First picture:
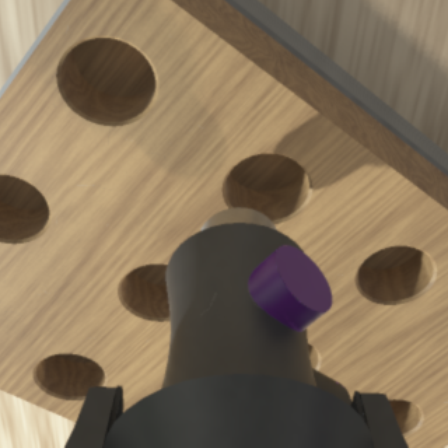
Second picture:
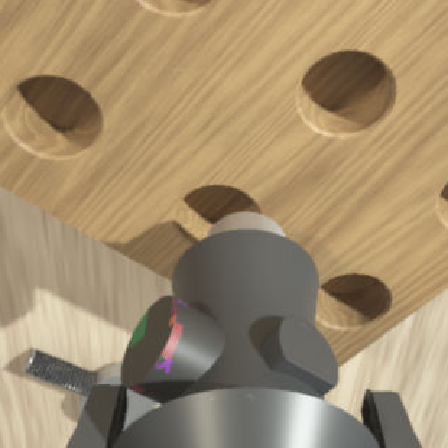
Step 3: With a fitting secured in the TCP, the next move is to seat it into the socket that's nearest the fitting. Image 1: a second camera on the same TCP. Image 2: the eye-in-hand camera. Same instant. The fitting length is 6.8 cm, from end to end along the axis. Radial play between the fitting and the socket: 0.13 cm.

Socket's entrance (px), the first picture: (267, 190)
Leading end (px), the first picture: (238, 237)
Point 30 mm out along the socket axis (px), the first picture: (273, 276)
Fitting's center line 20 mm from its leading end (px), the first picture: (239, 301)
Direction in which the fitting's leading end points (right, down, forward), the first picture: [-0.02, -0.49, 0.87]
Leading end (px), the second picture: (245, 241)
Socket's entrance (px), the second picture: (217, 220)
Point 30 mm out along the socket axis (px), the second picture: (211, 314)
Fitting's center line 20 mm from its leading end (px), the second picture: (245, 309)
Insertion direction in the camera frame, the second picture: [-0.02, -0.49, 0.87]
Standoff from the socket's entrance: 12.6 mm
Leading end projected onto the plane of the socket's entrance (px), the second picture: (245, 207)
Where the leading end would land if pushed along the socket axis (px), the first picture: (238, 203)

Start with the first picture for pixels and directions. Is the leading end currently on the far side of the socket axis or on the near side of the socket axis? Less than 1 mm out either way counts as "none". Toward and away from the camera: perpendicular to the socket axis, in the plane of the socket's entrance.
Far side

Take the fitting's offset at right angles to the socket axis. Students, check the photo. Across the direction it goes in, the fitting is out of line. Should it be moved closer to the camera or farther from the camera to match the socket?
Closer

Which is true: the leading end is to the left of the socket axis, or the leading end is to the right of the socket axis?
Left

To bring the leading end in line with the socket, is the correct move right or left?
Right

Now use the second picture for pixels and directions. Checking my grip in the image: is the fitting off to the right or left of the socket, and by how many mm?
Right, 7.1 mm

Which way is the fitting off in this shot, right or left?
It's off to the right.

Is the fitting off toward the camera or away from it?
toward
